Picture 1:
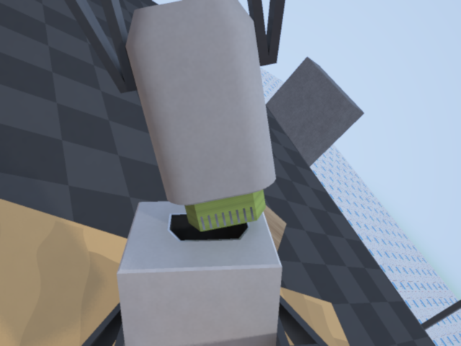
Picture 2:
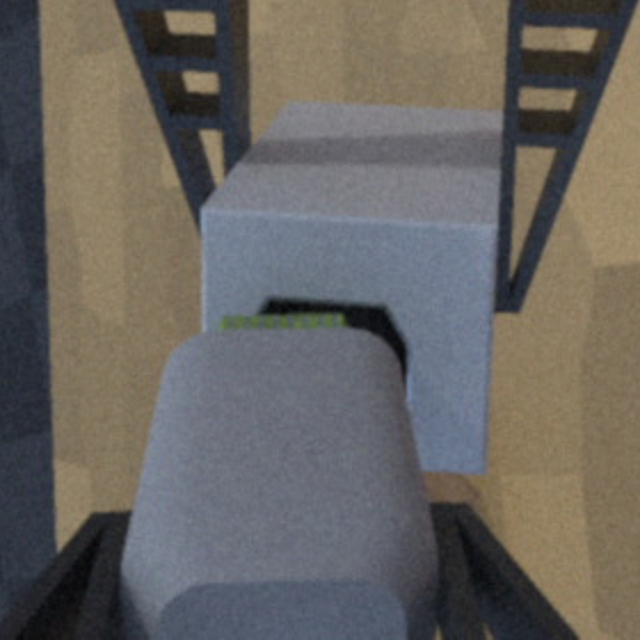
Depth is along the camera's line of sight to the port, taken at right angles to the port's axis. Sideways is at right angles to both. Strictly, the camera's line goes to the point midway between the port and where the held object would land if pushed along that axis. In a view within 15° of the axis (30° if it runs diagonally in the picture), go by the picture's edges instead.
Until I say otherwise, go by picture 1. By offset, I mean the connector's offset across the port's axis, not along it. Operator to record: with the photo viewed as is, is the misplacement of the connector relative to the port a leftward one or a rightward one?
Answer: Rightward
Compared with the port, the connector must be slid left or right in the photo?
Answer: Left
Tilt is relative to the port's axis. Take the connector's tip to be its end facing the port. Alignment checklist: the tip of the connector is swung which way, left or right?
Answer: right
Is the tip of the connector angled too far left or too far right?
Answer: Too far right
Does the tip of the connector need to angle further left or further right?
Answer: Further left
